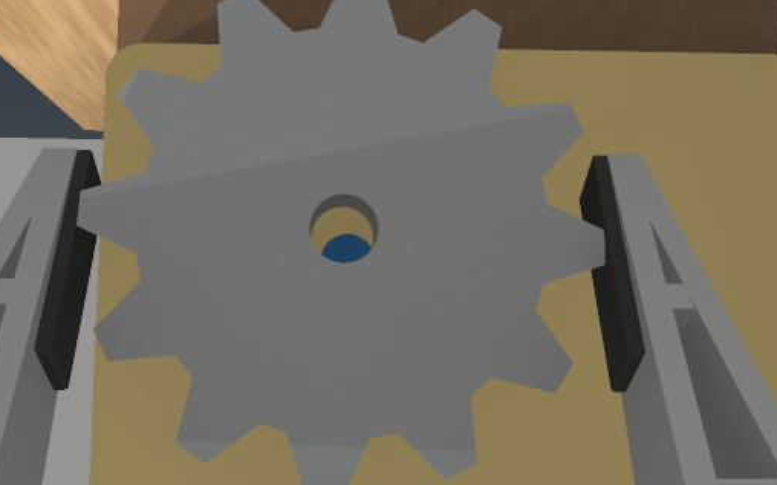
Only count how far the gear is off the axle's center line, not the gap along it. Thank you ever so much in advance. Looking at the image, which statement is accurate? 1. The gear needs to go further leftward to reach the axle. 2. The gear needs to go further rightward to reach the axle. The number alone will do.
2
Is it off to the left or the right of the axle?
left
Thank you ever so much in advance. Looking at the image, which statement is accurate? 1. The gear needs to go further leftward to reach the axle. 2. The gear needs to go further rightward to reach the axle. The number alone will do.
2
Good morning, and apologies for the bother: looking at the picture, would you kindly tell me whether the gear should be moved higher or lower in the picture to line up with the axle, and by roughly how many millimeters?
Lower, by 2 mm
